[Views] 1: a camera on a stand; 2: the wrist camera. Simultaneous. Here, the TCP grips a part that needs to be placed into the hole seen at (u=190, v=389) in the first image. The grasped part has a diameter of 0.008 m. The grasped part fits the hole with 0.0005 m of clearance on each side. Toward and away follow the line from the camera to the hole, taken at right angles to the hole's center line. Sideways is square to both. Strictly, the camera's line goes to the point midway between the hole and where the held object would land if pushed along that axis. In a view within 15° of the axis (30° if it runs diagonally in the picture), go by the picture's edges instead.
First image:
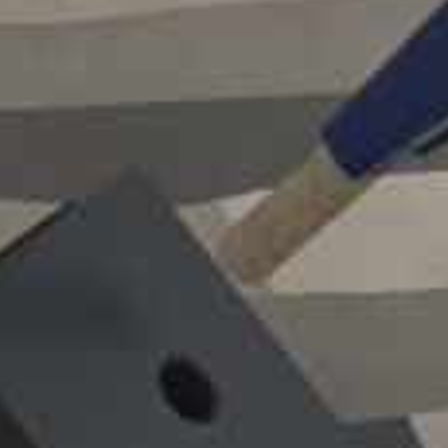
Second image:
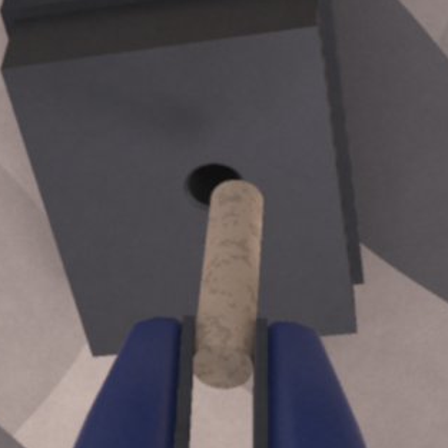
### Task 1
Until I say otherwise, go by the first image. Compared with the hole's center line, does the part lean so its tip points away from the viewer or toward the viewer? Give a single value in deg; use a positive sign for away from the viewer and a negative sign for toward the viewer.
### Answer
2

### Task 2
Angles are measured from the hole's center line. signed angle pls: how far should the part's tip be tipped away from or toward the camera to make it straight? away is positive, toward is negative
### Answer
-2°

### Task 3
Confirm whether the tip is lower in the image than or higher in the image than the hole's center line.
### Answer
higher

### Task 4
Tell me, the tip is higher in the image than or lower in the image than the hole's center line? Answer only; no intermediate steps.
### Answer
higher

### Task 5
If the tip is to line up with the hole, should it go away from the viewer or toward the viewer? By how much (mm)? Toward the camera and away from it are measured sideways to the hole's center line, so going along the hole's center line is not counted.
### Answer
5.2 mm toward

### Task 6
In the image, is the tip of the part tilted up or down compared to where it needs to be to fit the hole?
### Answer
down

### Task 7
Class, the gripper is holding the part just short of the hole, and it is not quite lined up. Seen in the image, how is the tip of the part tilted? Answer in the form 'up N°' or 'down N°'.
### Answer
down 4°
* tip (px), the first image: (241, 259)
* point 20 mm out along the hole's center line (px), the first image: (284, 321)
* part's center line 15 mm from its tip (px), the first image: (308, 200)
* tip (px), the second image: (236, 201)
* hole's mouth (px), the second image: (214, 188)
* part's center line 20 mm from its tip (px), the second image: (229, 283)
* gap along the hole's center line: 16.3 mm
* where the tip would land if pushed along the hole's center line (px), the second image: (238, 138)
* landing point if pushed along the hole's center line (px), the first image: (167, 315)

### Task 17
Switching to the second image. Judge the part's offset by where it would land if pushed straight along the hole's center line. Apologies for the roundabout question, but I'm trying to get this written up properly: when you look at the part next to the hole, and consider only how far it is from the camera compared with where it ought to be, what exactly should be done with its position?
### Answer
Move it farther from the camera

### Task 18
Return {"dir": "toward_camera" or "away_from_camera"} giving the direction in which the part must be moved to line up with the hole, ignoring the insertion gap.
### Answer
{"dir": "away_from_camera"}

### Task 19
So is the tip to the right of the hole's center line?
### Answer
yes

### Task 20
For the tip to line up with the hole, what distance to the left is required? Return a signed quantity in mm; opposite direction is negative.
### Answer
3.7
